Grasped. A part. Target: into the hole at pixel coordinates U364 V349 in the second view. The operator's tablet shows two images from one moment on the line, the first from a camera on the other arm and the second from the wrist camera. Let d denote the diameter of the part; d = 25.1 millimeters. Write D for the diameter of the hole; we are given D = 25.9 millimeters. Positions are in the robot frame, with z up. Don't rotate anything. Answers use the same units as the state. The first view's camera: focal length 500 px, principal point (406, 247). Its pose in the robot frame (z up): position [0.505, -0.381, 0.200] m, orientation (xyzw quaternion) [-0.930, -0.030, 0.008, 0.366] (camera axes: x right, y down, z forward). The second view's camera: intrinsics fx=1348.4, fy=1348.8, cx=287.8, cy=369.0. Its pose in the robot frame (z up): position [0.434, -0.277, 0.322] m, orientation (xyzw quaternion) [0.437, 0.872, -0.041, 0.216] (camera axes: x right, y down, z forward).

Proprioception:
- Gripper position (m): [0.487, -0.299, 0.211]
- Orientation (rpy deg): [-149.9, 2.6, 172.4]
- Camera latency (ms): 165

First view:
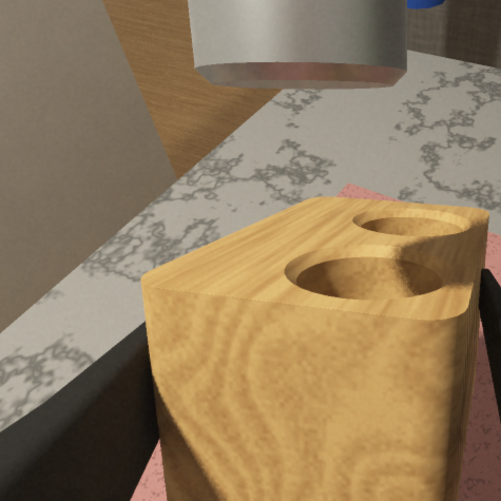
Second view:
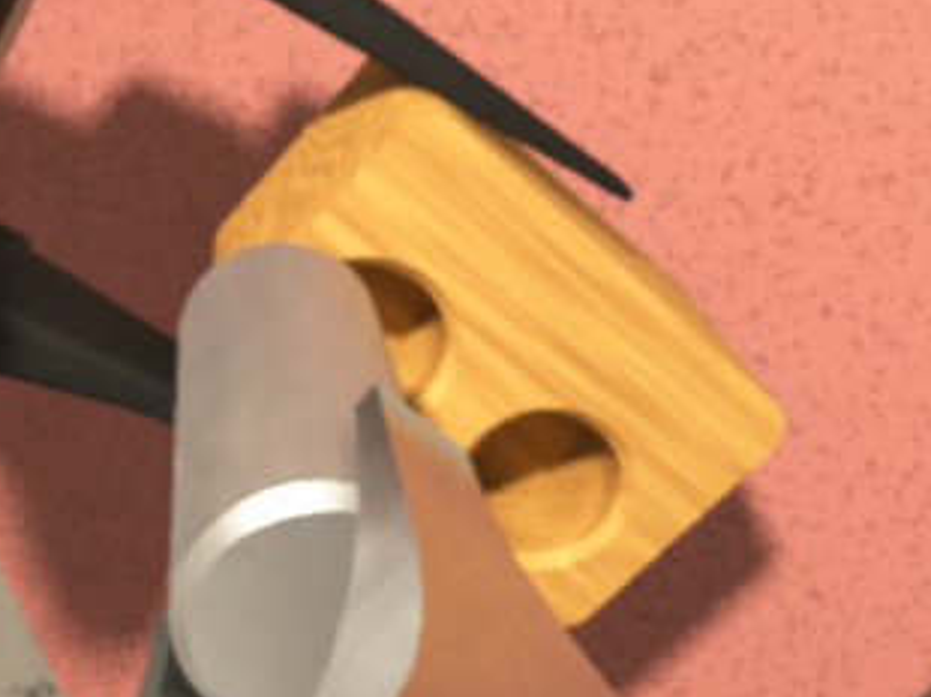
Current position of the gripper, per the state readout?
[0.487, -0.299, 0.211]
